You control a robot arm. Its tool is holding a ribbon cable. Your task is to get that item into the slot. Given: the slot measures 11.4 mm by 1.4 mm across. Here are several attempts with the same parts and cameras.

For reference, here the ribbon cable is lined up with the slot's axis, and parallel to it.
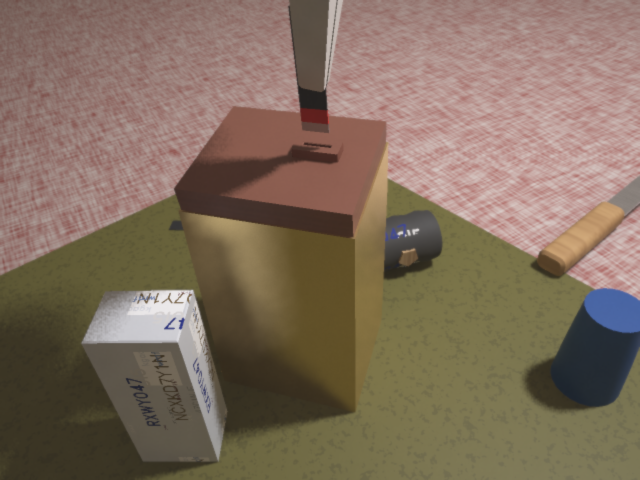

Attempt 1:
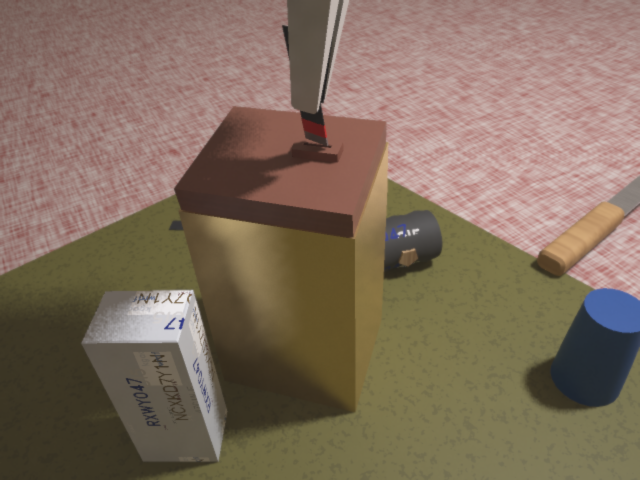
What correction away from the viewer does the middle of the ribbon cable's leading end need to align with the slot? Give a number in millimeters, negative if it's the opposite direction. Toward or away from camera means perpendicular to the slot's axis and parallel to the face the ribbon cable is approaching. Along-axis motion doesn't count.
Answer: 0.0

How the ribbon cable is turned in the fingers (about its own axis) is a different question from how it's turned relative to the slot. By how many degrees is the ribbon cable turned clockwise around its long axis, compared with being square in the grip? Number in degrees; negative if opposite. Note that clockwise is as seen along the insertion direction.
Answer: 20

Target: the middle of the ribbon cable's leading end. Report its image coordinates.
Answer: (316, 141)

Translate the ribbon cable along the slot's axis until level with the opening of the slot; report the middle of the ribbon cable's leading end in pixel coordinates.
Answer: (317, 144)

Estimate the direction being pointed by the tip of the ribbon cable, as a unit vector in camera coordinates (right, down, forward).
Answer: [0.14, 0.63, 0.76]

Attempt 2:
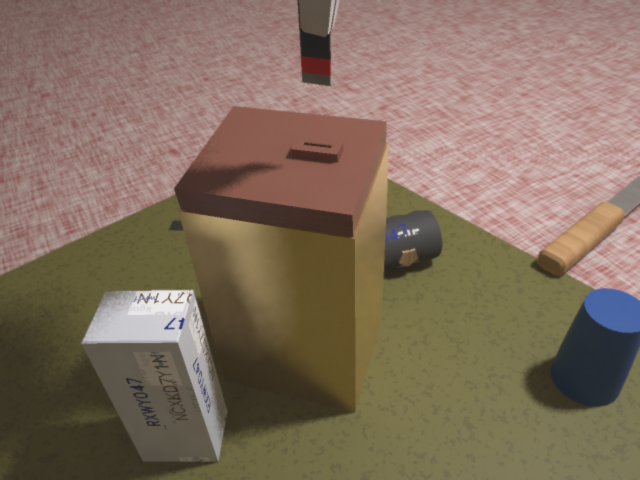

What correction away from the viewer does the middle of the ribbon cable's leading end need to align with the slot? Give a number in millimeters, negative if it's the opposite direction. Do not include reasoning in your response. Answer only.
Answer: 0.8

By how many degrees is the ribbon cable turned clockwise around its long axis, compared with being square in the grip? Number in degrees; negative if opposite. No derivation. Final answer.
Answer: 0

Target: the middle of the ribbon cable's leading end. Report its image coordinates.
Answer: (316, 83)

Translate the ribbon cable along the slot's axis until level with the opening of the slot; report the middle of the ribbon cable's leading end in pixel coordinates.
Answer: (322, 145)

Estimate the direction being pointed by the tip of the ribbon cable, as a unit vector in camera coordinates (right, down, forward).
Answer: [0.03, 0.70, 0.71]

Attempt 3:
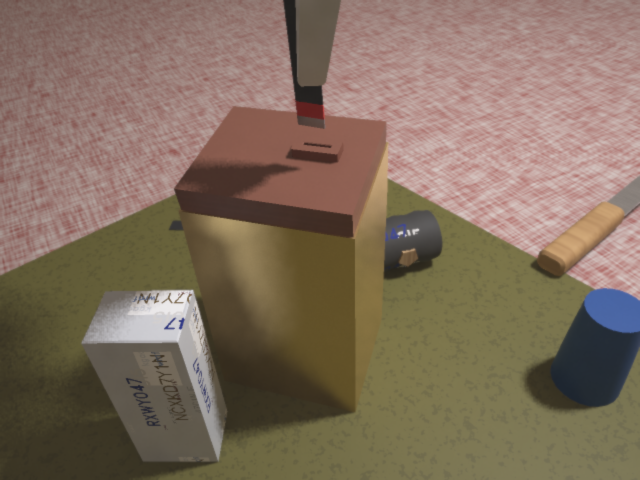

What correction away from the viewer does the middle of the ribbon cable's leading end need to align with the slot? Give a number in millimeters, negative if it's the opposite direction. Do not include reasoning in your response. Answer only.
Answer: 4.7

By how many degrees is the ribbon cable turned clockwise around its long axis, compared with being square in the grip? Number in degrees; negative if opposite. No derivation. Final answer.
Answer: 32

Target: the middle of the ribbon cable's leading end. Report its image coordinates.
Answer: (311, 126)

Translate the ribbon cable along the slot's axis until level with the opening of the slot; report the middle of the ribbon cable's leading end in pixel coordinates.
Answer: (314, 152)

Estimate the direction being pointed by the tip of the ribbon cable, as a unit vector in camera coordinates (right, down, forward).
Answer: [0.07, 0.69, 0.72]

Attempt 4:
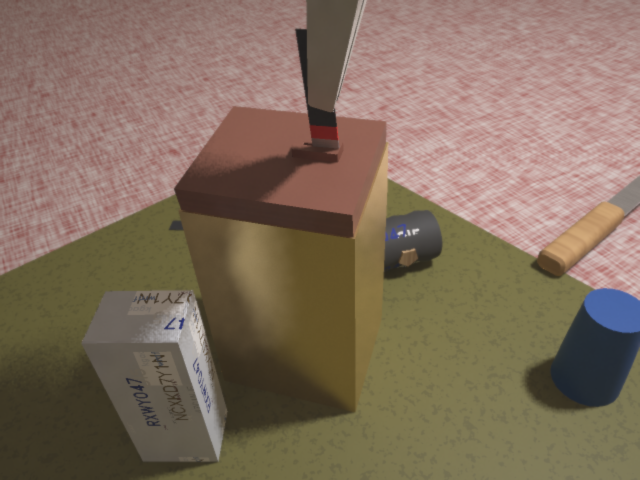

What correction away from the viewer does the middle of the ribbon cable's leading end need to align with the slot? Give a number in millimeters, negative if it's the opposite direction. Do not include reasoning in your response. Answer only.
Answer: 2.3

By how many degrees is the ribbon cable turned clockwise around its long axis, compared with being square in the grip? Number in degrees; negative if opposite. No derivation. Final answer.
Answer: -1

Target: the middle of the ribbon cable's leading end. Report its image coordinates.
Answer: (325, 146)

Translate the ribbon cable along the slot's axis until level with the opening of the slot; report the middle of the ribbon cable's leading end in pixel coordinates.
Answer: (325, 147)

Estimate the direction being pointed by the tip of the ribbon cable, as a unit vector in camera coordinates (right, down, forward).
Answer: [0.11, 0.67, 0.73]

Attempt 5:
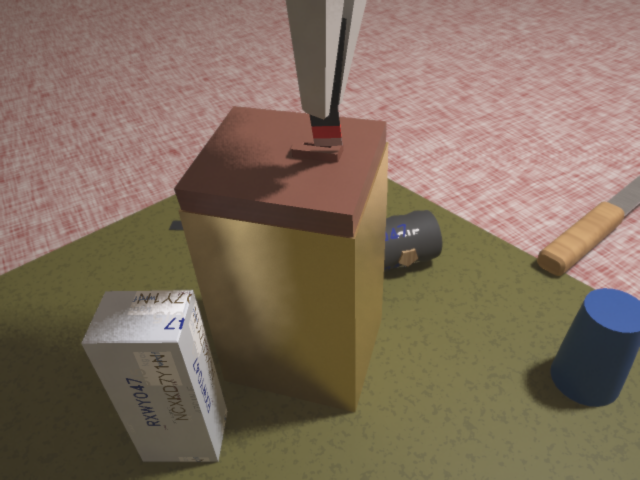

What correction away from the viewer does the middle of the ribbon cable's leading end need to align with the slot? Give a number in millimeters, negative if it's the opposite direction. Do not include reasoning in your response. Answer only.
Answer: 4.2

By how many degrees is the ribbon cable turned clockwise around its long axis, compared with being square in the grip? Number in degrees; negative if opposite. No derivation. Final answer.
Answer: -24

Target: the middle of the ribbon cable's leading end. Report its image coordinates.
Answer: (328, 145)

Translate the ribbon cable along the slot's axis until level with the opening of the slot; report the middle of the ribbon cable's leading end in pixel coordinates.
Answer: (328, 150)

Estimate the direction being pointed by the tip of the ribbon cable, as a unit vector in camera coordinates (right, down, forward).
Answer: [0.12, 0.58, 0.80]

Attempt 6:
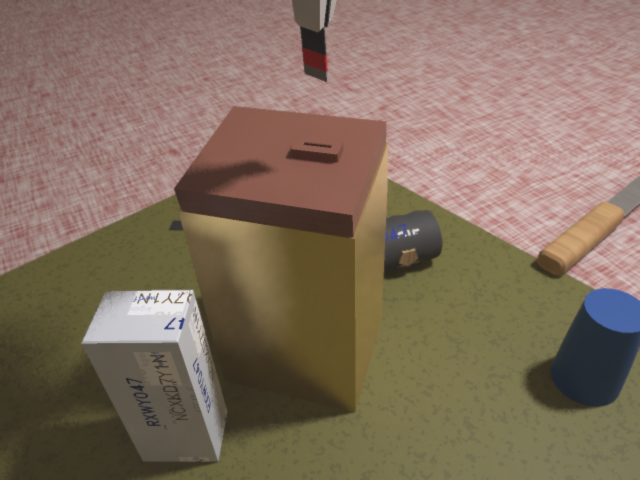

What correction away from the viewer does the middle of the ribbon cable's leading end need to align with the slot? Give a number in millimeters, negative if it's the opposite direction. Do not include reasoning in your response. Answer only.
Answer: 0.6

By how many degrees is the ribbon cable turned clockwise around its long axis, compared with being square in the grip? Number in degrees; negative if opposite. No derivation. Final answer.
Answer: 11

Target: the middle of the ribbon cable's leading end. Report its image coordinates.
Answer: (316, 77)

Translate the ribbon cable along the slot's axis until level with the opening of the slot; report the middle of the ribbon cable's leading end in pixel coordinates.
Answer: (322, 145)

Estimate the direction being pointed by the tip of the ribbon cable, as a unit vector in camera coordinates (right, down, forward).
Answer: [0.07, 0.69, 0.72]

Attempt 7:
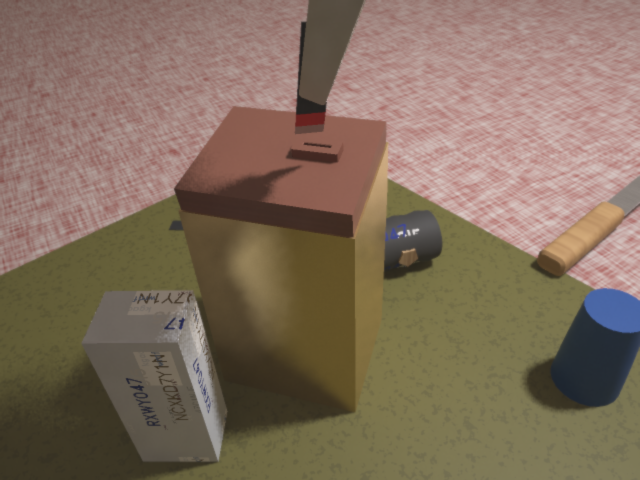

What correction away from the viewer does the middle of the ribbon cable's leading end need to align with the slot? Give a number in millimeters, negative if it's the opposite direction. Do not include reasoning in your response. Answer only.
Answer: 6.2

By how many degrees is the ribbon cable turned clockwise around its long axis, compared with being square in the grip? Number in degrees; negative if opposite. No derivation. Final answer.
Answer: -28

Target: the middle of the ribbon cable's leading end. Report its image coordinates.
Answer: (309, 132)

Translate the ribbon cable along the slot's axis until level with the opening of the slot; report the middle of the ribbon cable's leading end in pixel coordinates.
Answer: (311, 154)

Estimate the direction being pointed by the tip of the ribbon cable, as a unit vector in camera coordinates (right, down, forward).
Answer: [-0.08, 0.52, 0.85]
